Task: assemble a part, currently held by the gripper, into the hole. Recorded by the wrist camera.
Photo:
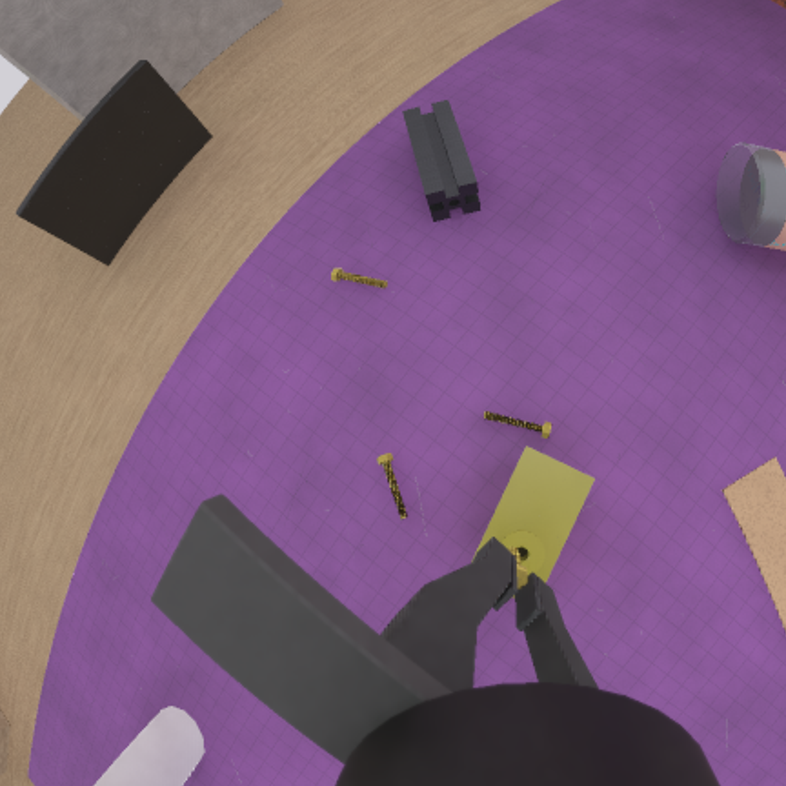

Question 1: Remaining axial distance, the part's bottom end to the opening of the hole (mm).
Can't tell exactly when looking along the axis: roughly 0 to 22 mm. A side view would help.
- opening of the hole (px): (521, 554)
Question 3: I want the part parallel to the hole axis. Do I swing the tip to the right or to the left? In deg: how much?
Can't tell exactly from this view: somewhere between 33° left and 30° right. A closer look or another angle would help.
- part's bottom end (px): (512, 552)
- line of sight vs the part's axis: 15°
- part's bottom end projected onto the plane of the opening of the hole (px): (513, 550)
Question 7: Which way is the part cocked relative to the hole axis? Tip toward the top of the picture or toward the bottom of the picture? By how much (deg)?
Unclear from this view: probably between 38° up and 24° down. A closer look or another angle would help.
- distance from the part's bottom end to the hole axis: 4 mm
